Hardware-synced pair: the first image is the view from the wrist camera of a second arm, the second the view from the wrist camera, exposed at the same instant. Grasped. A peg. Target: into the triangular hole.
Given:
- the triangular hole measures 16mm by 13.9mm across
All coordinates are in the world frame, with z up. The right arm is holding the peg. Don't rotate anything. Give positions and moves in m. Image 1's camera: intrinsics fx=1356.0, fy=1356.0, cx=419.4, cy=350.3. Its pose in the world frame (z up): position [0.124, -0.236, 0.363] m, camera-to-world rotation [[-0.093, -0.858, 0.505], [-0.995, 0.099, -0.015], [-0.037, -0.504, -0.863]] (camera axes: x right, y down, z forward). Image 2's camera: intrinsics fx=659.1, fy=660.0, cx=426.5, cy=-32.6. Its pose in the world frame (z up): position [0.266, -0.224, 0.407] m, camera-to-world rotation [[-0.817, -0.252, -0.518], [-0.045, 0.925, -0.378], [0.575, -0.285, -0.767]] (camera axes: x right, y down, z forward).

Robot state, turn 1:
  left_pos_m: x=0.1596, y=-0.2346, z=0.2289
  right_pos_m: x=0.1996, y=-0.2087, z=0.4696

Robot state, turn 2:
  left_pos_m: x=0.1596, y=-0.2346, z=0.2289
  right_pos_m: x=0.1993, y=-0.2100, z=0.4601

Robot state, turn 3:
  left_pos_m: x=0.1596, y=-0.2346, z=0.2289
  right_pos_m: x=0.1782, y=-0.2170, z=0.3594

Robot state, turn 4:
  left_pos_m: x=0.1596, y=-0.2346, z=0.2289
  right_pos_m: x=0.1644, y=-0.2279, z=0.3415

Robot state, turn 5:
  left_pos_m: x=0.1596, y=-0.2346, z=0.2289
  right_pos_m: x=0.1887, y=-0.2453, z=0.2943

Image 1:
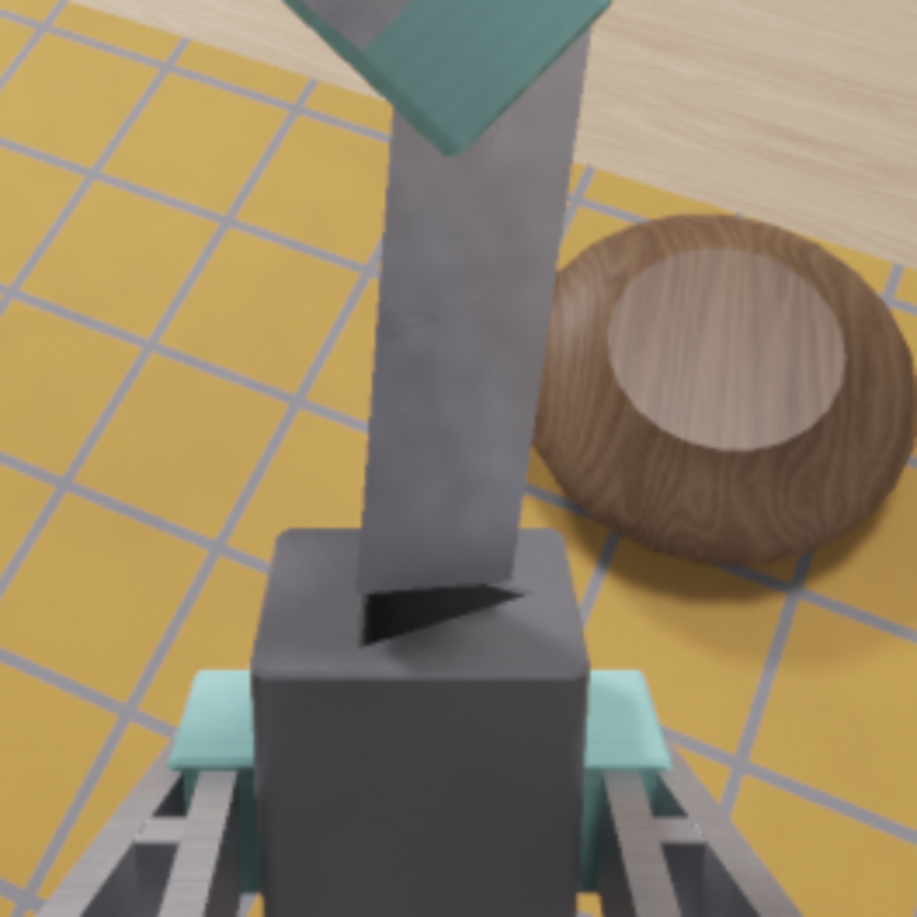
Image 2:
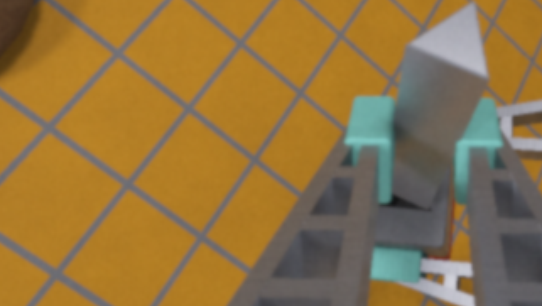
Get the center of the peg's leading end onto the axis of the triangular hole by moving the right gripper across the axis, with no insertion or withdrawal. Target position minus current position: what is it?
x=0.0017, y=0.0002, z=-0.0014
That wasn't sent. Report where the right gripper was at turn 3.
x=0.1782, y=-0.2170, z=0.3594
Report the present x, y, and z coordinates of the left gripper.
x=0.1596, y=-0.2346, z=0.2289
